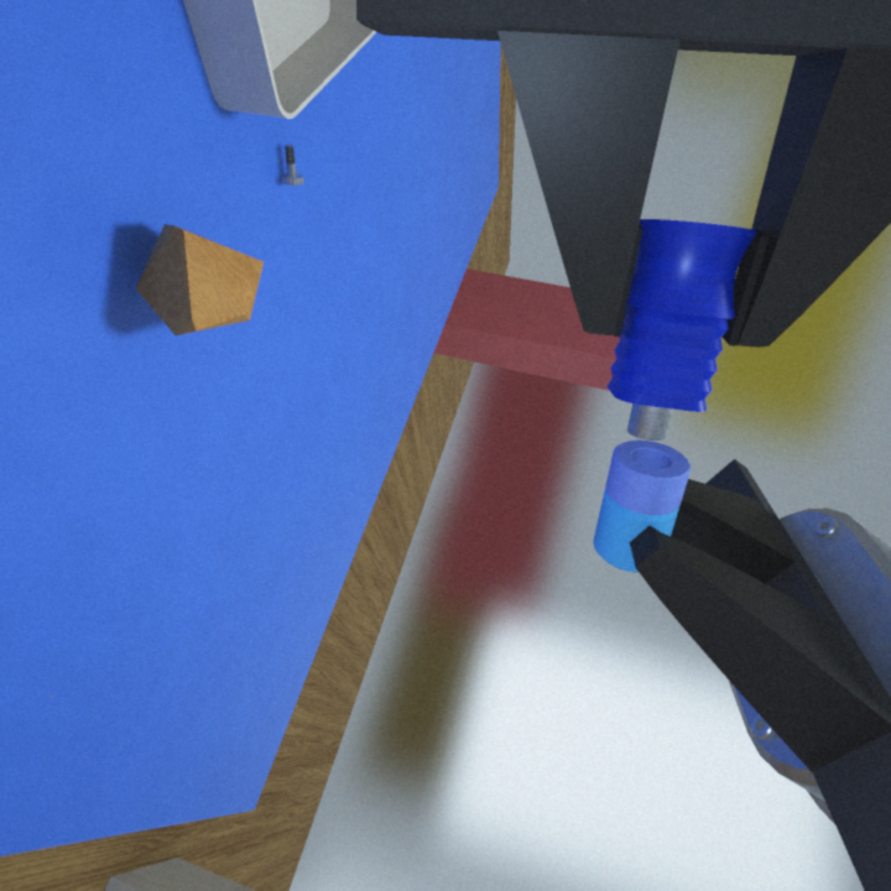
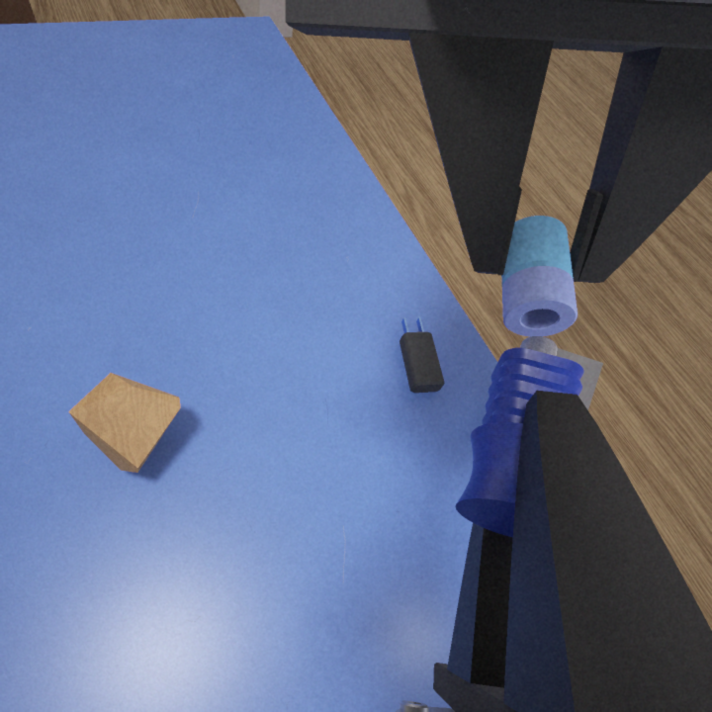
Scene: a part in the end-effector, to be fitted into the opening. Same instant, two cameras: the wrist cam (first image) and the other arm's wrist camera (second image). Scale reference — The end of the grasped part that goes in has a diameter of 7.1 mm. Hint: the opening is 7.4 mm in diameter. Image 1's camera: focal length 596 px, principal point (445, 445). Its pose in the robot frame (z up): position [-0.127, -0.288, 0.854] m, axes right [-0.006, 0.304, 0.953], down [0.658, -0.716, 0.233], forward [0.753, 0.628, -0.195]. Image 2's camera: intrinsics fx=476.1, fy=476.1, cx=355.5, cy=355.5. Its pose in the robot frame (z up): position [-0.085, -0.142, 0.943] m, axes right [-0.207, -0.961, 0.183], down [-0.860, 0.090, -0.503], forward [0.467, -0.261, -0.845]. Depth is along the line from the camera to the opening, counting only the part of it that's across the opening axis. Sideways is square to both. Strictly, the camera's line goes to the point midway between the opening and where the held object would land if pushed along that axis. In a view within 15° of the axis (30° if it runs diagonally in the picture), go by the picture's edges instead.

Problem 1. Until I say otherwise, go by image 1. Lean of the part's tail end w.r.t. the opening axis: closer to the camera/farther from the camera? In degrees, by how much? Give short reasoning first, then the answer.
If it were straight, the part would be seen about 63° from end-on
It's seen about 75° from end-on
Its tail end leans 75 - 63 = 12° farther from the camera, so its leading end points closer to the camera
So: 12° farther

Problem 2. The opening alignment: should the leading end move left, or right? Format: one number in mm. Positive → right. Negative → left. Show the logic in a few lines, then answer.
Leading end at (645, 434), opening at (651, 457)
Gap along the axis ≈ 5.1 mm
Pushed straight in, it lands at (640, 457)
Its miss has a component of 11.4 px left
Scale that way ≈ 5.45 px/mm
Offset = 11.4 / 5.45 = 2.1 mm
So: 2.1

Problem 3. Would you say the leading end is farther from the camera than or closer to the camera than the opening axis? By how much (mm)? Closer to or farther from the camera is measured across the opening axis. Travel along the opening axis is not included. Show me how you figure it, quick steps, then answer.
Image 1: leading end at (645, 434), opening at (651, 457)
Image 2: leading end at (539, 345), opening at (539, 319)
Let g be the gap along the axis, d the offset away from image 1's camera, and s the offset to the right in image 1
s ≈ -2.1 mm
In image 1 it looks 4.0 mm out along the axis: 0.88 g + 0.48 d = 4.0
In image 2 it looks -0.5 mm across the axis (right is positive): -0.79 d + 0.61 s = -0.5
Solving: g = 5.1 mm, d = -1.0 mm
So: 1.0 mm closer
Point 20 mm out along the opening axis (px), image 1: (677, 361)
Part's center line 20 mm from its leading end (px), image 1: (670, 328)
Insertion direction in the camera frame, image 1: [-0.05, 0.86, 0.50]
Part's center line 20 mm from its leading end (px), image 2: (526, 431)
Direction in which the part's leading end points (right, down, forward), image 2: [0.31, -0.81, 0.49]
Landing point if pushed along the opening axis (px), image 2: (537, 325)

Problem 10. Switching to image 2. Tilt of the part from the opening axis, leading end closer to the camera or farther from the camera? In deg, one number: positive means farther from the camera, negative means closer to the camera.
6
